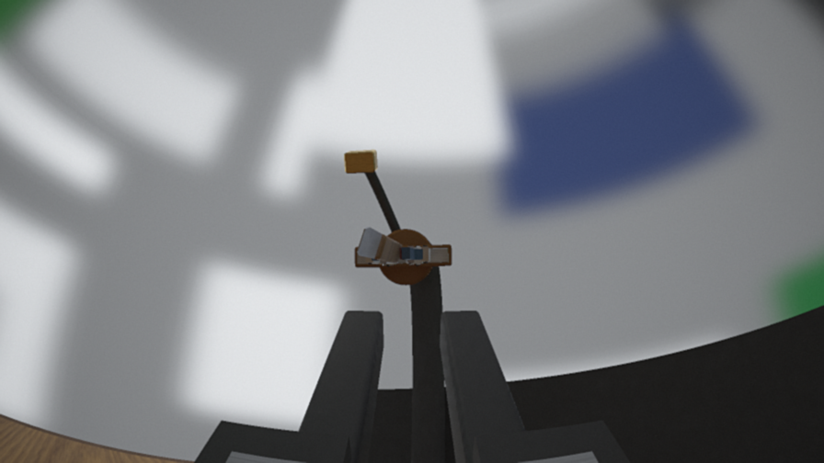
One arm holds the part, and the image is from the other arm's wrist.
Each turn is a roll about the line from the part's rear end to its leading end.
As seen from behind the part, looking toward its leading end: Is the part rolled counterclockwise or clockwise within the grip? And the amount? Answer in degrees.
counterclockwise, 19°

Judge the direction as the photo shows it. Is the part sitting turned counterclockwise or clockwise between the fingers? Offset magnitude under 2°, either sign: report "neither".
clockwise
